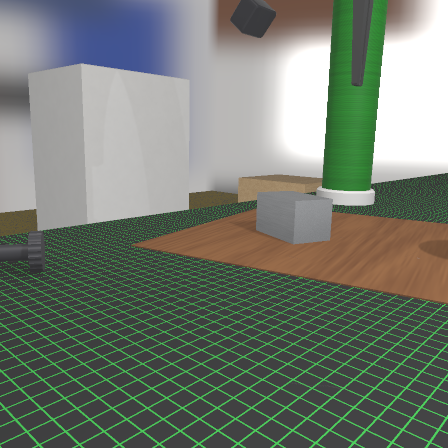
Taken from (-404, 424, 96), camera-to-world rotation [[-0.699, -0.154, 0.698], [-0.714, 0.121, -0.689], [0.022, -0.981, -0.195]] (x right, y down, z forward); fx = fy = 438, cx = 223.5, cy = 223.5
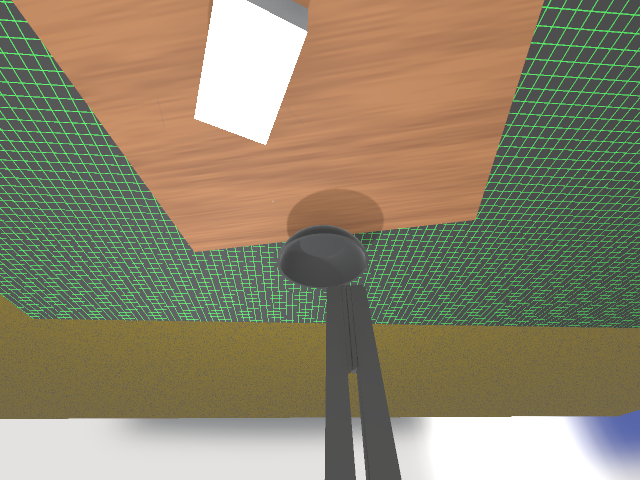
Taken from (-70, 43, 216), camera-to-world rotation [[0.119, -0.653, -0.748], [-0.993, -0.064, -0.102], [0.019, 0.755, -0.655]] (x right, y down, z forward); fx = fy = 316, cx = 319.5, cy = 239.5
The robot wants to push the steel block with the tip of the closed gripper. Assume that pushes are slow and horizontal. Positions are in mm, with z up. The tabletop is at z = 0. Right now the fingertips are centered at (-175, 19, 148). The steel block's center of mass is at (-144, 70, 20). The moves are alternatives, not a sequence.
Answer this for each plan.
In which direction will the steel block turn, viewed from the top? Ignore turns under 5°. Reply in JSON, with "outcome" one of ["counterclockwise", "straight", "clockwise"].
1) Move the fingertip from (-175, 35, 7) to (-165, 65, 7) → {"outcome": "clockwise"}
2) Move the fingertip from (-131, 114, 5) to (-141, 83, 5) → {"outcome": "straight"}
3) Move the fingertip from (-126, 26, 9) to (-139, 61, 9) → {"outcome": "counterclockwise"}
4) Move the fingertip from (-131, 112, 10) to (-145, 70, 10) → {"outcome": "straight"}
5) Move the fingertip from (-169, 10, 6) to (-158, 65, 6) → {"outcome": "clockwise"}
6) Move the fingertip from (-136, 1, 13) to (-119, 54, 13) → {"outcome": "counterclockwise"}
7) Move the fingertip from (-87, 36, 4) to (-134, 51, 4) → {"outcome": "clockwise"}
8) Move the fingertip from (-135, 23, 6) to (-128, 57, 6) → {"outcome": "counterclockwise"}
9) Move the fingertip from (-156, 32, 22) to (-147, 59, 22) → {"outcome": "straight"}
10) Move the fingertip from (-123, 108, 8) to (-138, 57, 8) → {"outcome": "clockwise"}
